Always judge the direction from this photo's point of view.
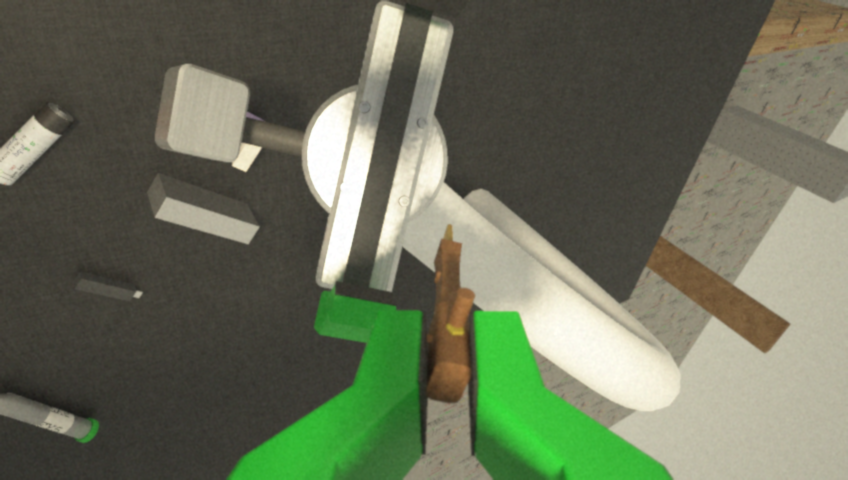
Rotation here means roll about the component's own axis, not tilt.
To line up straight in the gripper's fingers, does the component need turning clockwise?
no

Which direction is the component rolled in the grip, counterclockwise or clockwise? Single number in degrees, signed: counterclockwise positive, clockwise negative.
-15
